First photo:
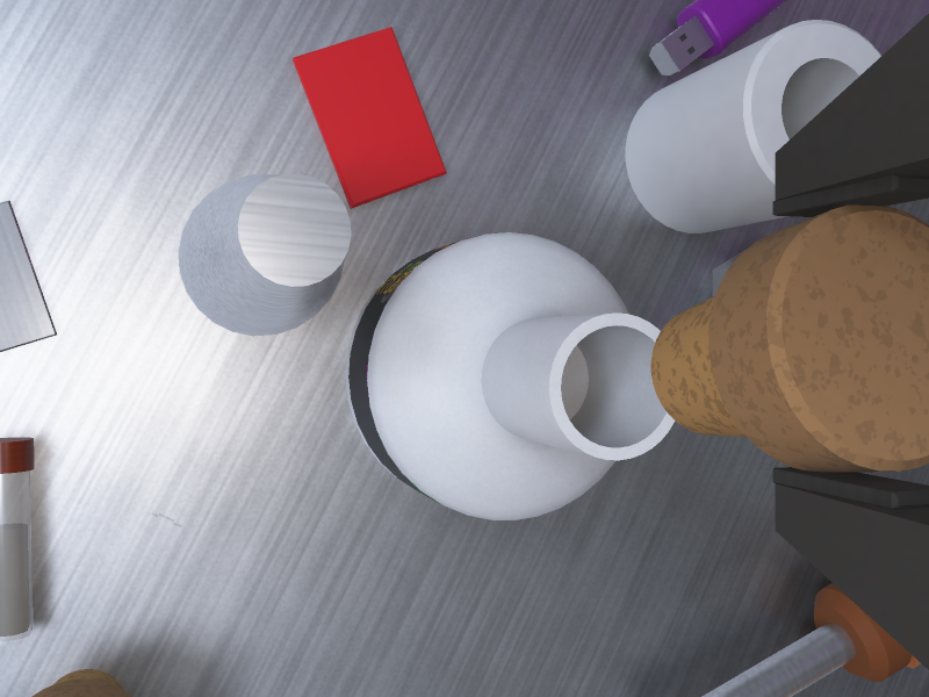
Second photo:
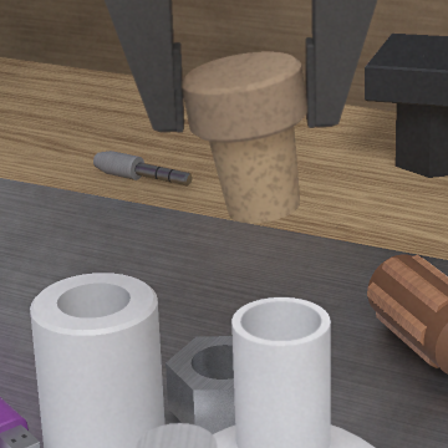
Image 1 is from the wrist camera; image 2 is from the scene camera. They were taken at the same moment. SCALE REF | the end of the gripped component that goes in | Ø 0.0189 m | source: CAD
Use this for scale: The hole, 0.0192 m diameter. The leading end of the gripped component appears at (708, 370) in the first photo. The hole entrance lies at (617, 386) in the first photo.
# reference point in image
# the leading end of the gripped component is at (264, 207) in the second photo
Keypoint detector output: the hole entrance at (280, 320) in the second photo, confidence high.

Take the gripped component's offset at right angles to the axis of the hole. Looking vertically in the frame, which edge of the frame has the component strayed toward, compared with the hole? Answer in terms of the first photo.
The top edge

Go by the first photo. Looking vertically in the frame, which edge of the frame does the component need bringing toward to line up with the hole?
The bottom edge

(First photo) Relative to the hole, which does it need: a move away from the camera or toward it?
away

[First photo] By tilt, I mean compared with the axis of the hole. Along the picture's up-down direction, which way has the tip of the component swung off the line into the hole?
Downward
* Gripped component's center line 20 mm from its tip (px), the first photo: (806, 350)
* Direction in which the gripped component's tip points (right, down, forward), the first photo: [-0.30, 0.14, 0.94]
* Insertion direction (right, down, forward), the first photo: [-0.30, 0.00, 0.95]
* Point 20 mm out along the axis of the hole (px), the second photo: (279, 243)
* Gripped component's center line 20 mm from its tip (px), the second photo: (249, 125)
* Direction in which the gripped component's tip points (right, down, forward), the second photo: [0.18, 0.93, 0.32]
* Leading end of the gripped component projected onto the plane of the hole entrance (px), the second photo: (267, 324)
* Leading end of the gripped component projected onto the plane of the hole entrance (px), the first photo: (606, 365)

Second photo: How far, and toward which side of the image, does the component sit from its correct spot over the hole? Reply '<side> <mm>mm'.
left 3.3mm

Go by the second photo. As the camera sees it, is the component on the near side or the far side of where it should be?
the near side

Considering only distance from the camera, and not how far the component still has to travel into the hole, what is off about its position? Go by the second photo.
It is too close to the camera
